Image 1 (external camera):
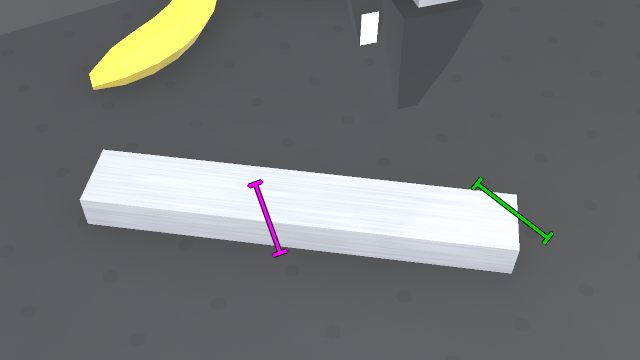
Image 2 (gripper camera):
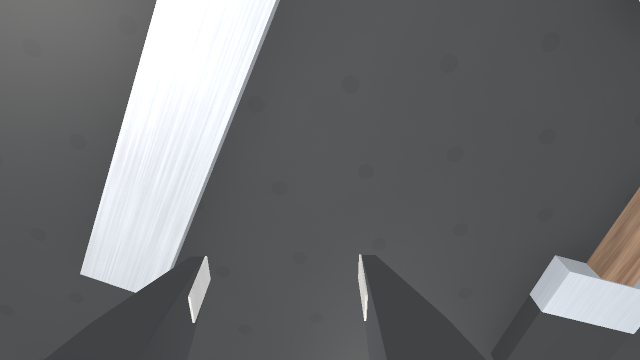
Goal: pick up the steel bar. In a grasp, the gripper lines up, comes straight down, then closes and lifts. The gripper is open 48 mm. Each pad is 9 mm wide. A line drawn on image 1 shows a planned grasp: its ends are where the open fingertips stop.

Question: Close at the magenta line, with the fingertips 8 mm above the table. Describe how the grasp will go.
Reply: A finger hits the steel bar on the way in.
